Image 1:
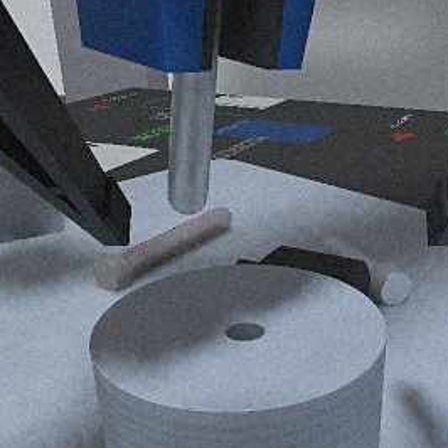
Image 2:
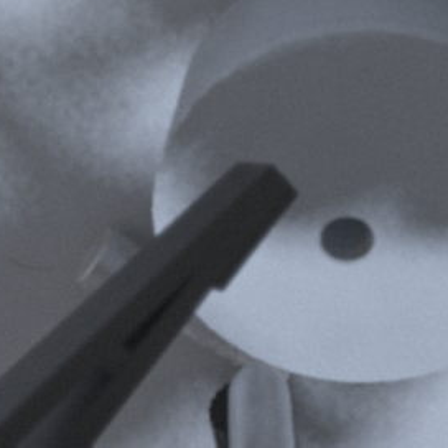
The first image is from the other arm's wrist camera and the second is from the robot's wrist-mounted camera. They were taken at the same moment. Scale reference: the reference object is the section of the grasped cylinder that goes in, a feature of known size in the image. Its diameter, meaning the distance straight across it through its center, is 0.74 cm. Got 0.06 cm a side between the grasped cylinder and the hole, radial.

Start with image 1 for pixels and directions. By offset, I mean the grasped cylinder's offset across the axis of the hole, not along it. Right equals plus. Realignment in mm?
10.3 mm
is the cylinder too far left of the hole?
yes
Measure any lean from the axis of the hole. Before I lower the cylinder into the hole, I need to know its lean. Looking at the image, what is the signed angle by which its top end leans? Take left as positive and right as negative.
-8°
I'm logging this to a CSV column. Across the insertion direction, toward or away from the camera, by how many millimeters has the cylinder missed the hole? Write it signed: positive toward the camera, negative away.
7.8
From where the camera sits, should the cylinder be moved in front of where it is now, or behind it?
behind
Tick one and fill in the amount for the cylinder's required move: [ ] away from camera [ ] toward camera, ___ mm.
Away from camera, 7.8 mm
